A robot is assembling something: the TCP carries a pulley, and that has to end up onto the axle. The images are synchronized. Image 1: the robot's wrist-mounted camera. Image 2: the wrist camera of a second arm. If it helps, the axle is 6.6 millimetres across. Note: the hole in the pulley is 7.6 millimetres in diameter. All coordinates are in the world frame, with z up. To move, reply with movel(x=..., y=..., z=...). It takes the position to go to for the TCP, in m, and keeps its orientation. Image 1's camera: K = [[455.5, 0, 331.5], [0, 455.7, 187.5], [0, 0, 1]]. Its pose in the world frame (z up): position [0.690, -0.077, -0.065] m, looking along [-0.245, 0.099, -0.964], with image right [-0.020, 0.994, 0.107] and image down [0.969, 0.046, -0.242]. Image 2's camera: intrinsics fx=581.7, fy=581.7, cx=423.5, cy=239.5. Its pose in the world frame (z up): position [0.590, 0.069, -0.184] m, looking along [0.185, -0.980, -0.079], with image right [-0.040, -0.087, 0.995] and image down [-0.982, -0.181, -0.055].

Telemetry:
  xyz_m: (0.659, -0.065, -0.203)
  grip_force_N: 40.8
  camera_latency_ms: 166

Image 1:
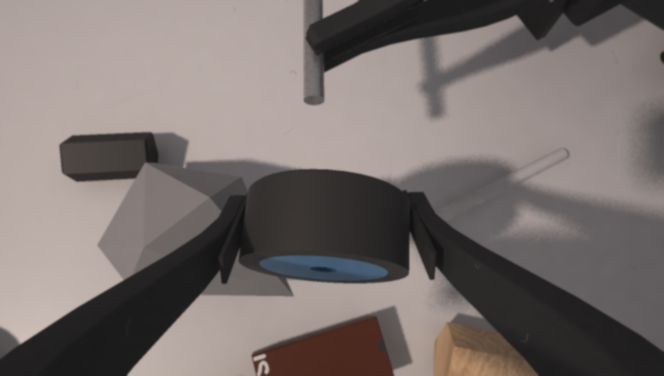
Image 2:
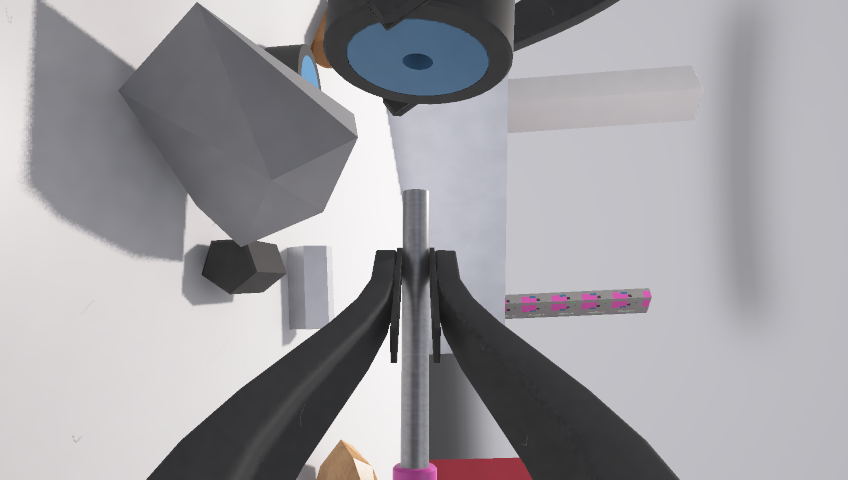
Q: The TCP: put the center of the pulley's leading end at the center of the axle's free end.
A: movel(x=0.627, y=-0.070, z=-0.205)
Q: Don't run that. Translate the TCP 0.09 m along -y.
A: movel(x=0.659, y=-0.155, z=-0.203)
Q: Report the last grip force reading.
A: 40.8 N
